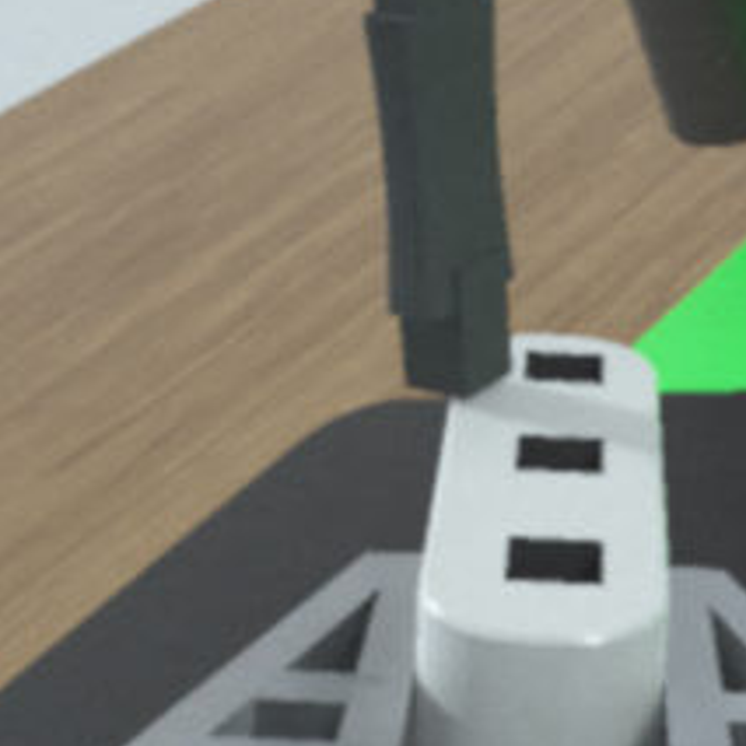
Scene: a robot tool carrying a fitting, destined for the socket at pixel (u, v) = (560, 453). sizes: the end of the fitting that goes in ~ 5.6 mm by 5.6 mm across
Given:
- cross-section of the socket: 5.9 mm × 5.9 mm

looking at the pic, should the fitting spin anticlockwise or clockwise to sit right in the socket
anticlockwise
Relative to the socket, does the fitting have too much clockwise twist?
Yes.
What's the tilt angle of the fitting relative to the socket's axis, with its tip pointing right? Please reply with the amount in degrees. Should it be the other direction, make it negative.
+6
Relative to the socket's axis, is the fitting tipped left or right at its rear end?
left
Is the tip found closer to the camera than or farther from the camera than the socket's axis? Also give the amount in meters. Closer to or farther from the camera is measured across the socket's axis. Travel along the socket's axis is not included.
farther, 0.0107 m
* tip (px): x=459, y=380
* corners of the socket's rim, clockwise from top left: x=517, y=433, x=603, y=438, x=603, y=474, x=514, y=470
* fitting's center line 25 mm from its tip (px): x=433, y=42
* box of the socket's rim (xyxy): [514, 433, 603, 474]
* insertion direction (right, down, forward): [-0.07, 0.94, 0.33]
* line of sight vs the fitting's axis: 68 deg
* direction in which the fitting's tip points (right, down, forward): [0.04, 0.94, 0.34]
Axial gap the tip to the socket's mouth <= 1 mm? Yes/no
yes
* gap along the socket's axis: 0.0005 m
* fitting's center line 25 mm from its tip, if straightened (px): x=472, y=42
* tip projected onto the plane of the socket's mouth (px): x=459, y=387
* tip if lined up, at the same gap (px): x=560, y=446
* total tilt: 6 deg
